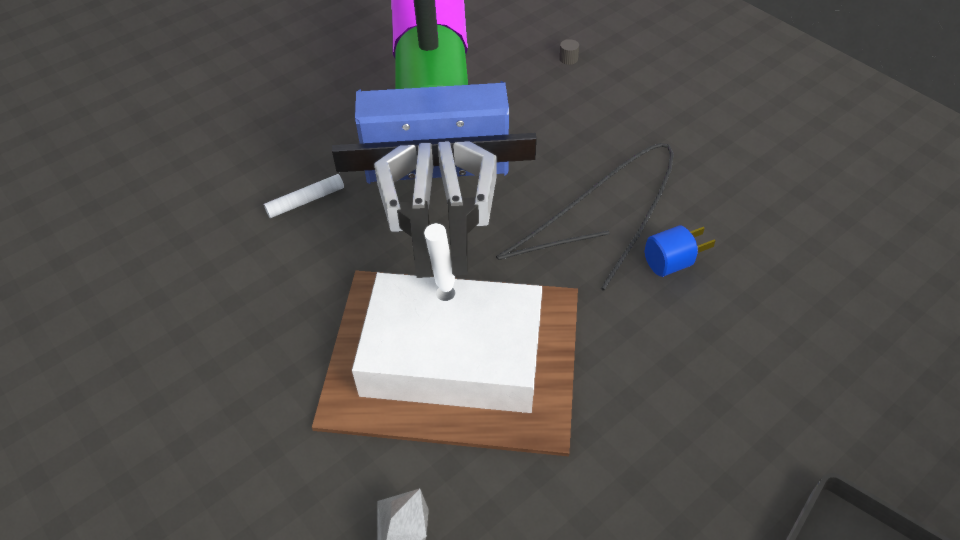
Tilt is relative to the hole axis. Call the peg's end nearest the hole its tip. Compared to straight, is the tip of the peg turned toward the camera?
No
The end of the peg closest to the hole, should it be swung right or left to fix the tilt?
It should be swung left.
